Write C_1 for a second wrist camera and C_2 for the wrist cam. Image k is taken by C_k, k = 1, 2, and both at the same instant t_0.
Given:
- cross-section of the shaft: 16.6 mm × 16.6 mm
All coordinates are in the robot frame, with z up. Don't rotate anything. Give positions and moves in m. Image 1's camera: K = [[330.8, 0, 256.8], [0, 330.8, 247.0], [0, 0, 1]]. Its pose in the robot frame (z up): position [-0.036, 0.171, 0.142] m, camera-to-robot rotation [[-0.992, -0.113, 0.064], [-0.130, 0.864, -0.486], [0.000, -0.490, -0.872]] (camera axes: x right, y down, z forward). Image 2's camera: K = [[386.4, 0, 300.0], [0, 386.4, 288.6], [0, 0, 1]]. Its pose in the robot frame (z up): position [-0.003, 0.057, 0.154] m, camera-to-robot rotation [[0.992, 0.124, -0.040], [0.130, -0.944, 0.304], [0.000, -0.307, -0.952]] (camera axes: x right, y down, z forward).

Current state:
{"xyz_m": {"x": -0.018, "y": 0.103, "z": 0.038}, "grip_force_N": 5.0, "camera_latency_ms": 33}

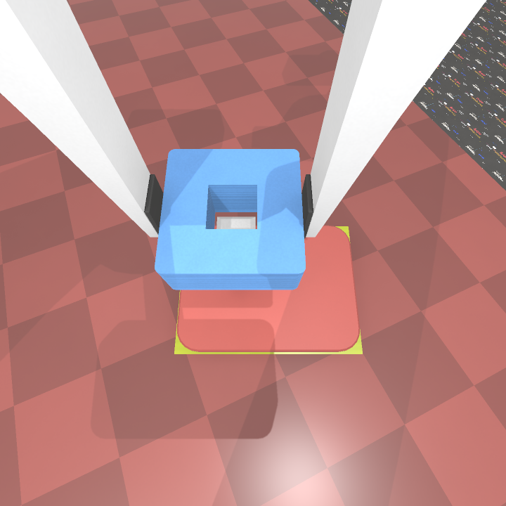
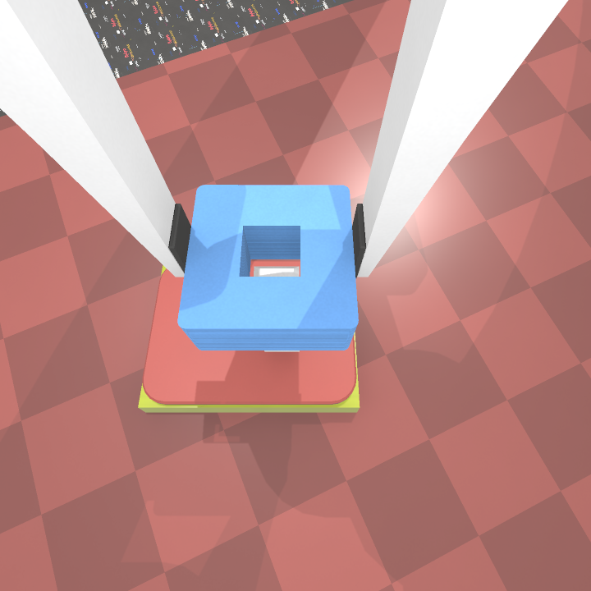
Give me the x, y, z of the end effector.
{"x": -0.018, "y": 0.103, "z": 0.038}

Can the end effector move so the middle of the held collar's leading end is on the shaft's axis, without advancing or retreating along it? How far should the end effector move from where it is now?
{"x": 0.000, "y": 0.000, "z": 0.000}

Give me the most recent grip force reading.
5.0 N
